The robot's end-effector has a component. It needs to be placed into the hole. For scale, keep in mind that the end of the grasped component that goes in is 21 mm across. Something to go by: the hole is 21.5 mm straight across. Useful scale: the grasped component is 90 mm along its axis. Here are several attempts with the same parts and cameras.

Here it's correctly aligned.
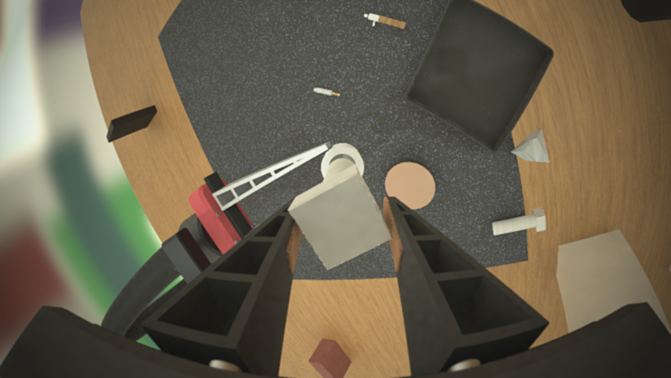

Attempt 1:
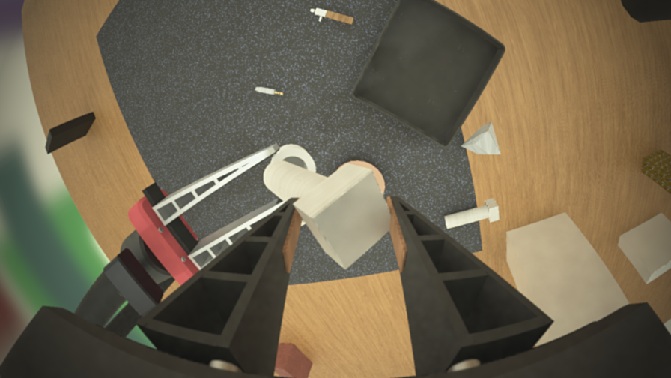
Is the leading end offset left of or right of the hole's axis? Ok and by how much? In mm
Left, 9.4 mm
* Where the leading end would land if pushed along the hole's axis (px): (279, 172)

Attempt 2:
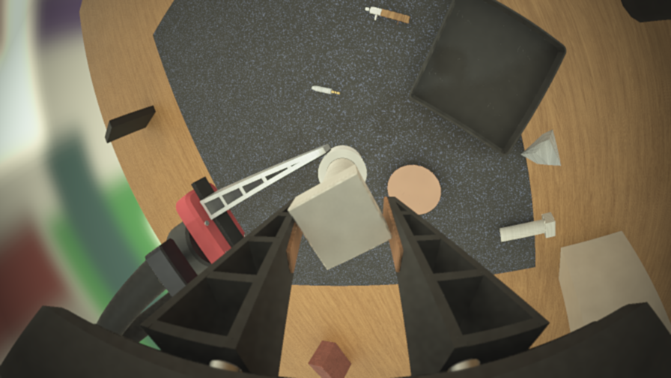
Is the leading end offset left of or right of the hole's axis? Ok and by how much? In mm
0.0 mm
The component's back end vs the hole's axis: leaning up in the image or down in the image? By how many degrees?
Down, 0.1°
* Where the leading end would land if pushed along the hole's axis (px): (342, 173)

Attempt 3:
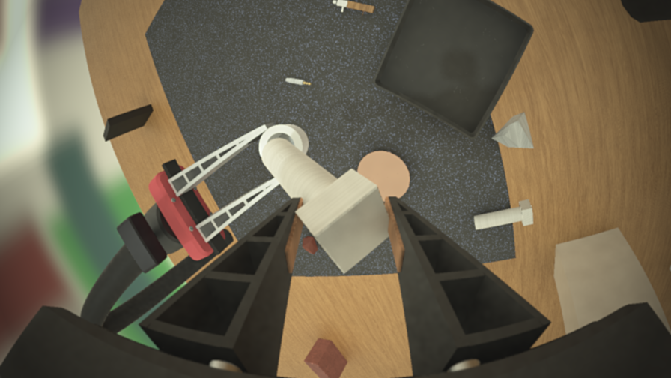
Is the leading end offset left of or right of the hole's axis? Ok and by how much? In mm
Right, 4.3 mm
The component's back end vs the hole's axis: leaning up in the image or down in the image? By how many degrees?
Down, 12.7°
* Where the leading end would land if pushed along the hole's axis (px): (286, 150)

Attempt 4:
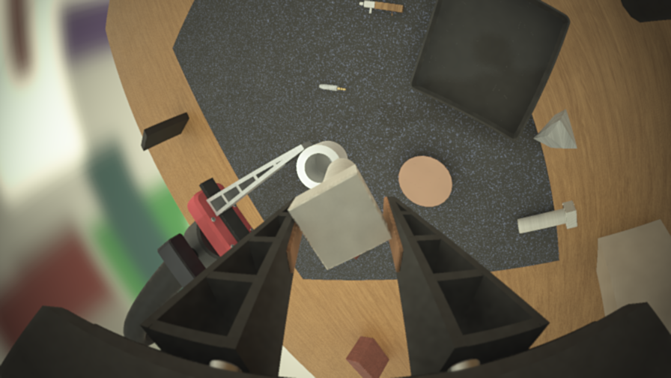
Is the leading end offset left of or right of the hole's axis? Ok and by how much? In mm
Right, 17.5 mm
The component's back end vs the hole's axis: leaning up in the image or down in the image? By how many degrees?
Up, 1.2°
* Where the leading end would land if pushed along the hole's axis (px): (343, 172)

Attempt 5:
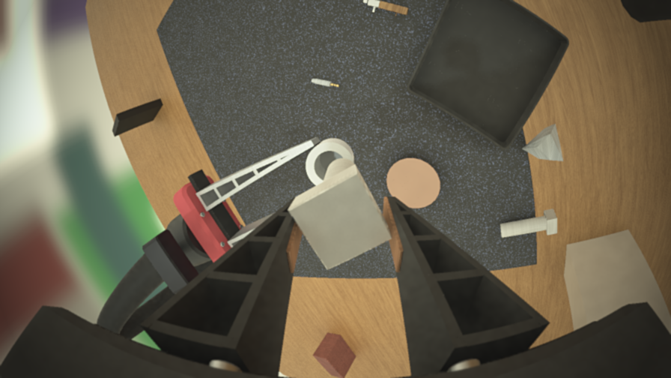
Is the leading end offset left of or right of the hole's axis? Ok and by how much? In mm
Right, 8.6 mm
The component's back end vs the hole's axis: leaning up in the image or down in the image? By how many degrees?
Up, 1.6°
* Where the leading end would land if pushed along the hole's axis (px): (342, 173)
